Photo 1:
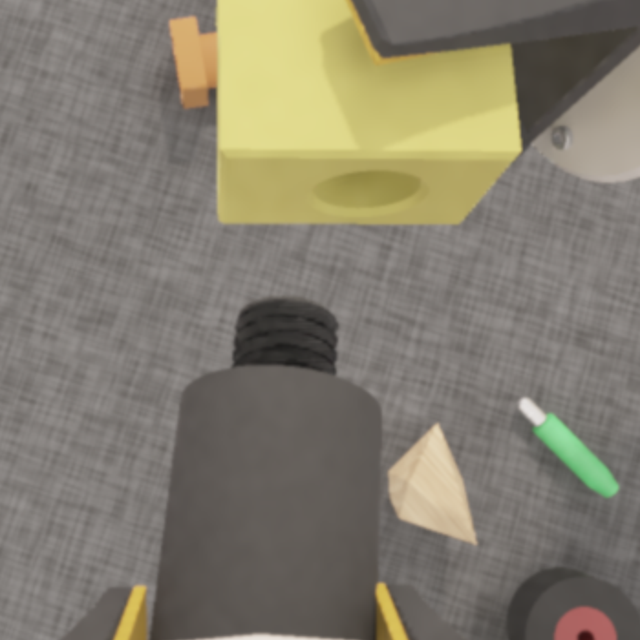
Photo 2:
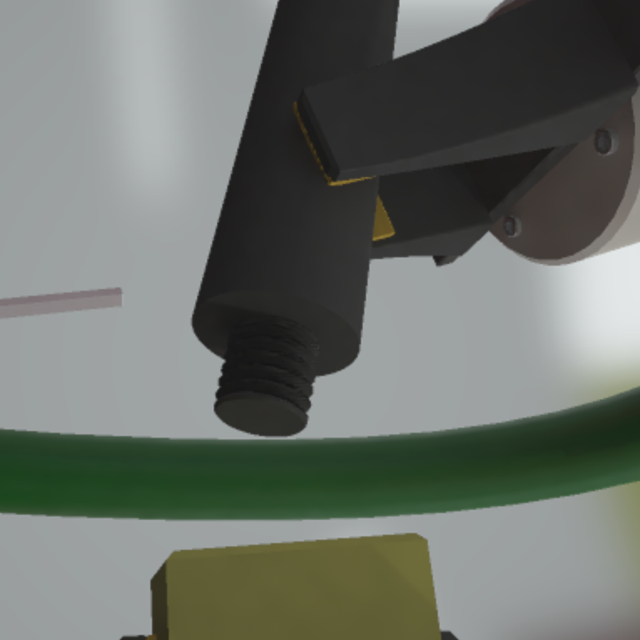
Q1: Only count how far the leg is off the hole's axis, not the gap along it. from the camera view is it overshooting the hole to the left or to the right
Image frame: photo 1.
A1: to the left
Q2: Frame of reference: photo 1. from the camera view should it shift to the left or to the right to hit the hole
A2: to the right
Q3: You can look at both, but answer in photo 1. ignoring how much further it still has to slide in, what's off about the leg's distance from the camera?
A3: it's too close
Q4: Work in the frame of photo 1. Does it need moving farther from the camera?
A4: Yes.
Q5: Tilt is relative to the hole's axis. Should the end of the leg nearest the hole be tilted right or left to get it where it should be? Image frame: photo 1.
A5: left
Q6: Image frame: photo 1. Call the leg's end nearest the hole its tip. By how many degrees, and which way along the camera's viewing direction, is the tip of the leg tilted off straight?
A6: 17° away from the camera
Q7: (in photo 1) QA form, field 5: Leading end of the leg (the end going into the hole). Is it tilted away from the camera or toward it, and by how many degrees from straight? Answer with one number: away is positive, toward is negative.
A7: 17°
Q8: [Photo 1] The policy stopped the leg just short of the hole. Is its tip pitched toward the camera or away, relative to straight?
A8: Its tip is pitched away from the camera.
